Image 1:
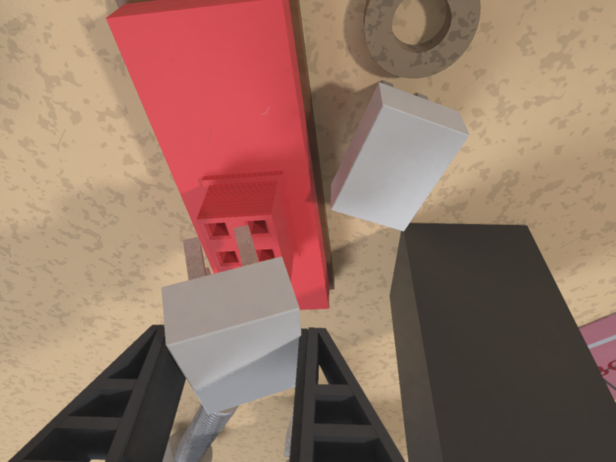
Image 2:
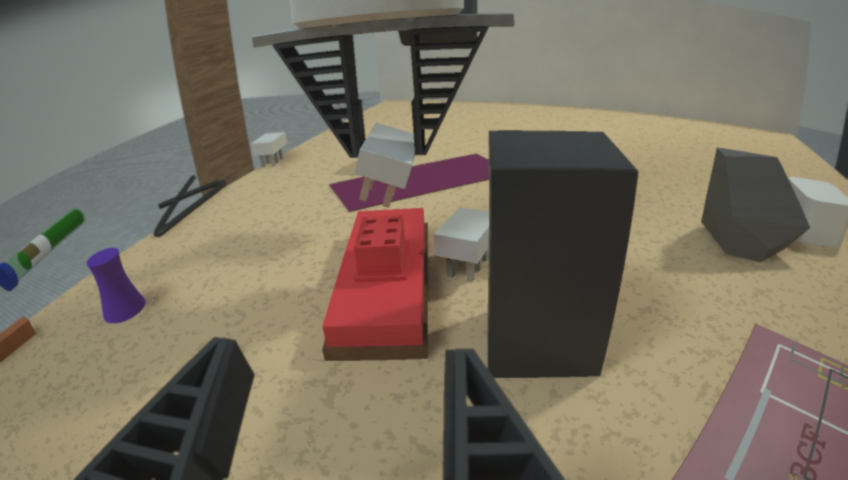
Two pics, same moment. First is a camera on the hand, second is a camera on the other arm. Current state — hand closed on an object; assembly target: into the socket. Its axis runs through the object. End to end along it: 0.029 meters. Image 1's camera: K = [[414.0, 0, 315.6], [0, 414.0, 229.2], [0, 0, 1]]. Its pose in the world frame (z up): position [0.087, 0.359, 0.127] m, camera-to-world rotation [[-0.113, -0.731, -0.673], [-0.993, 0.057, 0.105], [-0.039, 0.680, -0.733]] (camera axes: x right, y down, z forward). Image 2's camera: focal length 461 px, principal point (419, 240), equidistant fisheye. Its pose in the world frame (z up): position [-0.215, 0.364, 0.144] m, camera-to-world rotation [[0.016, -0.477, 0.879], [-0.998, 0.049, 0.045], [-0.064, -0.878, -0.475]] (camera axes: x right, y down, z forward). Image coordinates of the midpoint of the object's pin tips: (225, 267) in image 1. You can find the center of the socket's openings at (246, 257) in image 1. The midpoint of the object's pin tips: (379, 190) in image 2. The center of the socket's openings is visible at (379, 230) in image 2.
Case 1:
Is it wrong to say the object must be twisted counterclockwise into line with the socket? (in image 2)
No
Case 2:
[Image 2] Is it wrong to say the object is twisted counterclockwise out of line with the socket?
Yes
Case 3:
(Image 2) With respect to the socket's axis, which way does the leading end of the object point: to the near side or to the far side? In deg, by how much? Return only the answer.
10° to the far side
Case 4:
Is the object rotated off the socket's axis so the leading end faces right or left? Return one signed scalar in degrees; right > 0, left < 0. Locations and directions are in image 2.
-18
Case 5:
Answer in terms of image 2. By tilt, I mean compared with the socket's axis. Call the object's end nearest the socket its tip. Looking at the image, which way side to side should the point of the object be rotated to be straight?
Right
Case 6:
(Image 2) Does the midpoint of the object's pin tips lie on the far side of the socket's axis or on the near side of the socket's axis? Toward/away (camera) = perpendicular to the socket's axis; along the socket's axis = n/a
Far side
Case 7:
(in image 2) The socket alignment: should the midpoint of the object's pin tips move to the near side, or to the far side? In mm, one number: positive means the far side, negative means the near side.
-13.6
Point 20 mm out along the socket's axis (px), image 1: (235, 310)
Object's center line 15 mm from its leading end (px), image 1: (236, 314)
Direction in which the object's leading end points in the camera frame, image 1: [-0.31, -0.71, 0.64]
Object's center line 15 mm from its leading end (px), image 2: (386, 166)
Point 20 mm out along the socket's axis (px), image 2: (375, 194)
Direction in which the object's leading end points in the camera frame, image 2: [-0.27, 0.78, 0.57]
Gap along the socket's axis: 16.2 mm
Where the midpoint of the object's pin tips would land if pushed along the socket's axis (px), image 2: (382, 218)
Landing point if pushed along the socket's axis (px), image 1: (236, 225)
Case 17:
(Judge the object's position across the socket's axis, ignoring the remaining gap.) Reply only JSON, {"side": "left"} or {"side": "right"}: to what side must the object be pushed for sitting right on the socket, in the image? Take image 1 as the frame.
{"side": "right"}
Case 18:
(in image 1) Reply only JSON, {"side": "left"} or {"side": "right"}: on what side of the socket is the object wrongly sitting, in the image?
{"side": "left"}
